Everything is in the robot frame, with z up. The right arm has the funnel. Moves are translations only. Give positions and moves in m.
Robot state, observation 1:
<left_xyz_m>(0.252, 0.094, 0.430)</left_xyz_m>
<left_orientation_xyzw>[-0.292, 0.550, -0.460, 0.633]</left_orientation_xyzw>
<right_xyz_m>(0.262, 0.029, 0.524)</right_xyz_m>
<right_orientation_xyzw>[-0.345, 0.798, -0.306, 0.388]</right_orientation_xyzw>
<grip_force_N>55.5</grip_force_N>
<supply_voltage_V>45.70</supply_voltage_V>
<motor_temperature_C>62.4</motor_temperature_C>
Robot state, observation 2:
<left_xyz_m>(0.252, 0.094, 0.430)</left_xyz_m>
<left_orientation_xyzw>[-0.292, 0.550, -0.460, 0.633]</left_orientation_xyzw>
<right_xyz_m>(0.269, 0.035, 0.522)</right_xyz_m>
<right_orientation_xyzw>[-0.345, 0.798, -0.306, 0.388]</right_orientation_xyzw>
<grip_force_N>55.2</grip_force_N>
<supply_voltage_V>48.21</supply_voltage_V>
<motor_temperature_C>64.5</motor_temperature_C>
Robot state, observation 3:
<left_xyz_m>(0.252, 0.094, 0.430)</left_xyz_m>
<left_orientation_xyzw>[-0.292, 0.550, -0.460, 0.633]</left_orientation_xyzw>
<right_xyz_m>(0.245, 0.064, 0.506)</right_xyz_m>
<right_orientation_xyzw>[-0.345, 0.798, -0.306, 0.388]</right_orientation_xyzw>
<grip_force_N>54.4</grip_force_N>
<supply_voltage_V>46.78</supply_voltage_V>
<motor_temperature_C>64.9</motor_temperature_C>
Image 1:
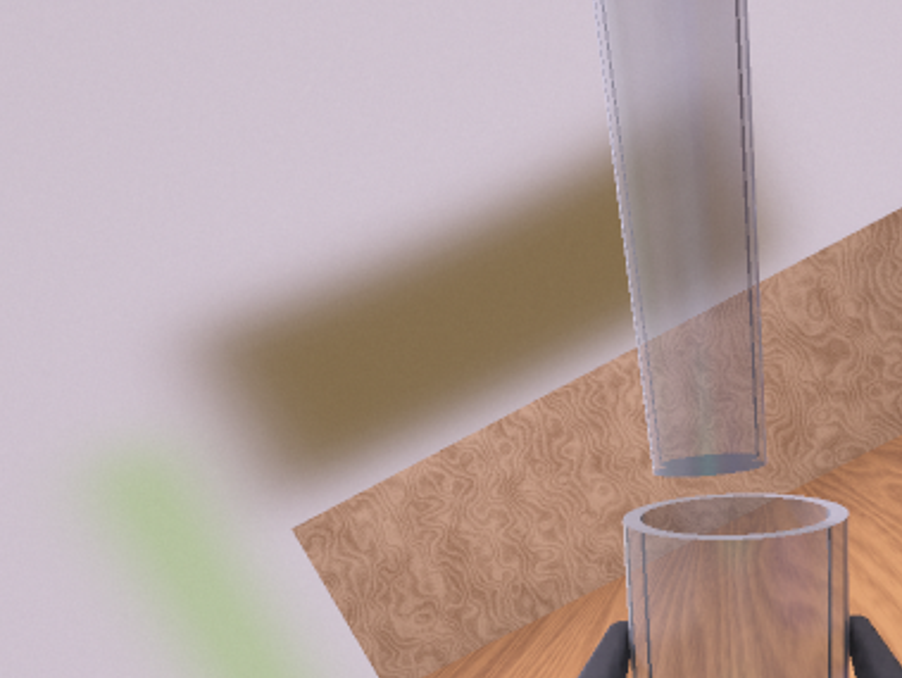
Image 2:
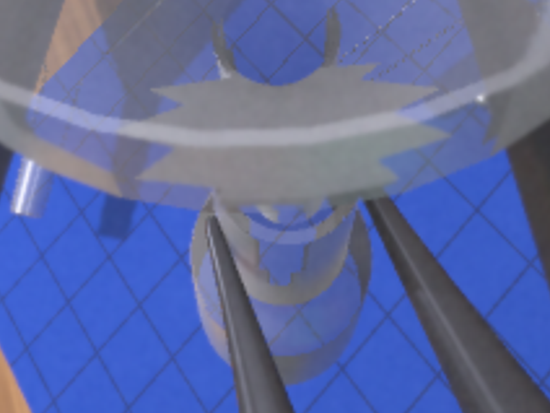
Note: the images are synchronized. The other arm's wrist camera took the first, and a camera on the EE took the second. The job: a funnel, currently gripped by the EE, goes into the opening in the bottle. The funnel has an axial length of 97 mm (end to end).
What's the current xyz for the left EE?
(0.252, 0.094, 0.430)
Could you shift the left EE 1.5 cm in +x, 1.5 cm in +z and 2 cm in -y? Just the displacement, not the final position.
(0.015, -0.020, 0.015)
